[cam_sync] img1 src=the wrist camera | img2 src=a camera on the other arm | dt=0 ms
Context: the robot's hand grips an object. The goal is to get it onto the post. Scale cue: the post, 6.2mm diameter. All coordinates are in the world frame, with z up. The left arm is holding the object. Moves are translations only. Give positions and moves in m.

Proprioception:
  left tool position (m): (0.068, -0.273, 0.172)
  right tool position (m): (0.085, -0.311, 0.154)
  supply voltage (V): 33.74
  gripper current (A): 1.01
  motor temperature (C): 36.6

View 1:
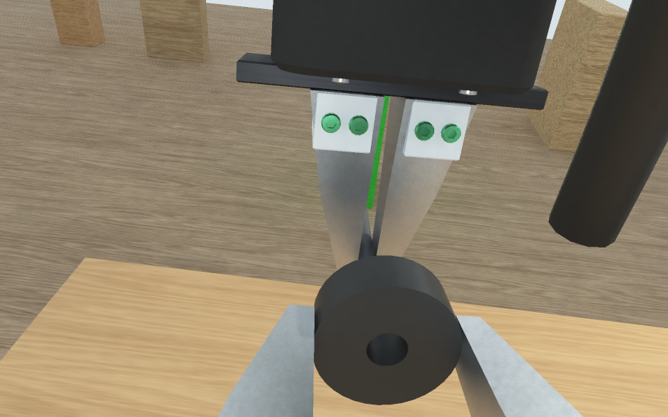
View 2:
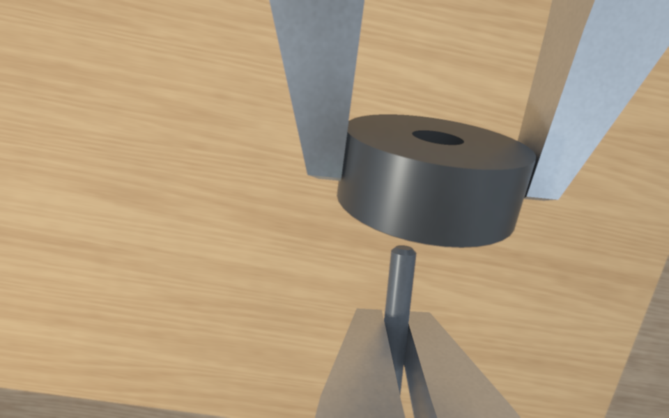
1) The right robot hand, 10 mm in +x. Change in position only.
(0.010, 0.000, 0.000)
